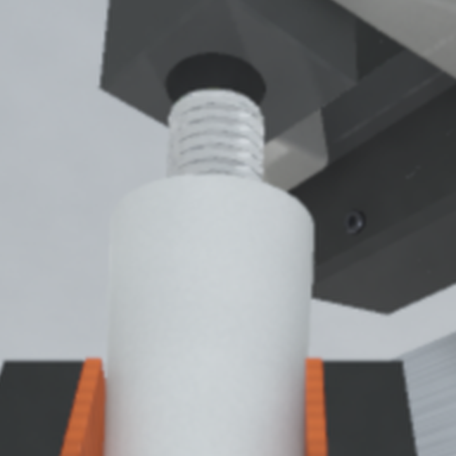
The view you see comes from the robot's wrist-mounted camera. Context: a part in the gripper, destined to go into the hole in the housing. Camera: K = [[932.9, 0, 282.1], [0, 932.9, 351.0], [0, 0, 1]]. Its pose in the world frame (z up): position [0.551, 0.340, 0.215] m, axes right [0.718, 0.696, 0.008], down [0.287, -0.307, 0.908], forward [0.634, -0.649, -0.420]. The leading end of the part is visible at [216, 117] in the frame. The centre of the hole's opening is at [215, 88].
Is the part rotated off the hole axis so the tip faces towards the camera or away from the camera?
towards
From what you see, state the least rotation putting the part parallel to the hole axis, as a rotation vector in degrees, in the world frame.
[-1, -1, 0]
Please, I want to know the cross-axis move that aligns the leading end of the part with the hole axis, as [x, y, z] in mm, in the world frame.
[-2.4, 2.4, 0.0]
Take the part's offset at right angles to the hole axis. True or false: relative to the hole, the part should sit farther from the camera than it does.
False
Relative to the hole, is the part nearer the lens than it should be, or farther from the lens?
Farther
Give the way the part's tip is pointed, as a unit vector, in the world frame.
[-0.01, 0.02, -1.00]
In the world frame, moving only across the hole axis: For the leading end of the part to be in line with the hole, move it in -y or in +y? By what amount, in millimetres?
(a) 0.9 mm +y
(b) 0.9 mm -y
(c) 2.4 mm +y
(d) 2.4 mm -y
c
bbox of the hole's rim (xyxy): [165, 52, 265, 121]
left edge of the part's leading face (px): [173, 115]
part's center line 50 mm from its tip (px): [207, 396]
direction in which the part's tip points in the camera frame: [0.00, -0.92, 0.40]
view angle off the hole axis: 49°
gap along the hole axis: 3.2 mm
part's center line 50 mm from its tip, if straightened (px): [206, 391]
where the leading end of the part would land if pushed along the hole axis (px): [217, 102]
